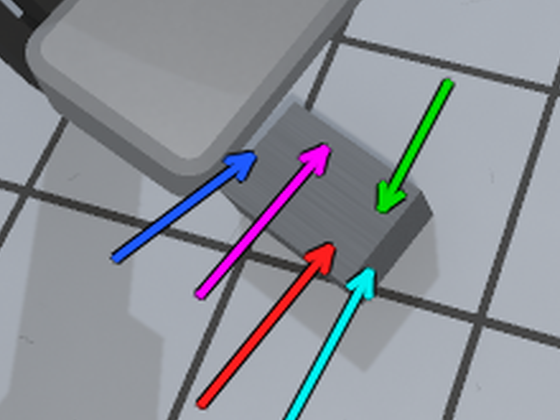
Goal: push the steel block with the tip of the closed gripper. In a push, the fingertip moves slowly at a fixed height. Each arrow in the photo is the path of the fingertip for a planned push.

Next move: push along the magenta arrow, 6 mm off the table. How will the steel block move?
It slides, and turns clockwise by about 45° (seen from above).
